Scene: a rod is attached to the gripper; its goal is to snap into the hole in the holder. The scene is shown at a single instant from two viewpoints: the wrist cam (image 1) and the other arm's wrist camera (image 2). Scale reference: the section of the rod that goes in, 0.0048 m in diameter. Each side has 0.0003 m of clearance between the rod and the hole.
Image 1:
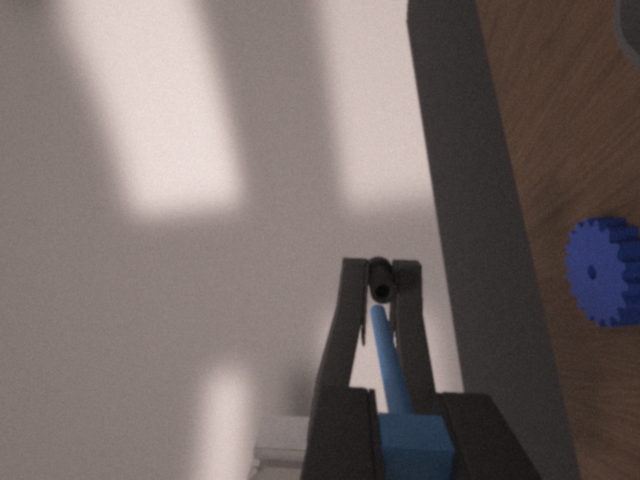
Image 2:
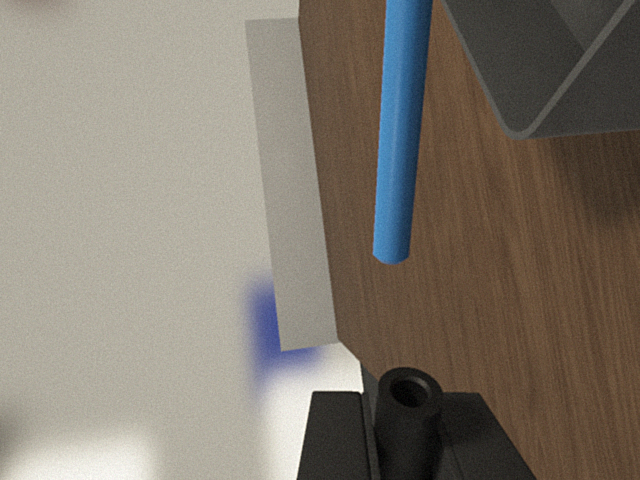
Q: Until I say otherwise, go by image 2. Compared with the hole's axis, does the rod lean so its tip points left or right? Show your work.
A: Tip at (390, 259)
20 mm back along its center line: (402, 103)
If it were straight, that would be at (406, 104)
The difference has a component of 5.2 px left
At about 8.87 px/mm, that's 5.2 / 8.87 = 0.6 mm
Its tail end leans asin(0.6 / 20) = 2° that way, so its tip points right
Answer: right
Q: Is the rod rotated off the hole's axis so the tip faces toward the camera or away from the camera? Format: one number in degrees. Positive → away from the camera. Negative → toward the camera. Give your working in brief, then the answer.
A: Tip at (390, 259)
20 mm back along its center line: (402, 103)
If it were straight, that would be at (406, 104)
The difference has a component of 1.6 px away from the camera
At about 1.17 px/mm, that's 1.6 / 1.17 = 1.4 mm
Its tail end leans asin(1.4 / 20) = 4° that way, so its tip points toward the camera
Answer: -4
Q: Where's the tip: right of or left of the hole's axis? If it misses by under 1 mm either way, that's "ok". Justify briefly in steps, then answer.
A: Tip at (390, 259), hole at (410, 390)
Gap along the axis ≈ 21.4 mm
Pushed straight in, it lands at (378, 375)
Its miss has a component of 33.3 px left
Scale that way ≈ 6.53 px/mm
Offset = 33.3 / 6.53 = 5.1 mm
Answer: left
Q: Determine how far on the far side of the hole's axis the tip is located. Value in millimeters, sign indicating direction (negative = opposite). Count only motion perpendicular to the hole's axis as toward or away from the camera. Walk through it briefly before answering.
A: Image 2: tip at (390, 259), hole at (410, 390)
Image 1: tip at (377, 310), hole at (383, 292)
Let g be the gap along the axis, d the offset away from image 2's camera, and s the offset to the right in image 2
s ≈ -5.1 mm
In image 2 it looks 15.9 mm out along the axis: 0.69 g + 0.72 d + 0.04 s = 15.9
In image 1 it looks 5.1 mm out along the axis: 0.42 g - 0.77 d + 0.48 s = 5.1
Solving: g = 21.4 mm, d = 1.9 mm
Answer: 1.9
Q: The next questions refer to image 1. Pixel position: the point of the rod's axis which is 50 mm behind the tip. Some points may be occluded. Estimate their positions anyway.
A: (400, 410)
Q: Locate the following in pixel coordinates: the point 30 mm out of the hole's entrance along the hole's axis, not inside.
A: (394, 333)
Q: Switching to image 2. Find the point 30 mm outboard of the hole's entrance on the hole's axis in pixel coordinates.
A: (438, 208)
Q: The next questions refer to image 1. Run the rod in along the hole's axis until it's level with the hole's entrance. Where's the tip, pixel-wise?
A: (372, 284)
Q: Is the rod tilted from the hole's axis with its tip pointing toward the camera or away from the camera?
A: away
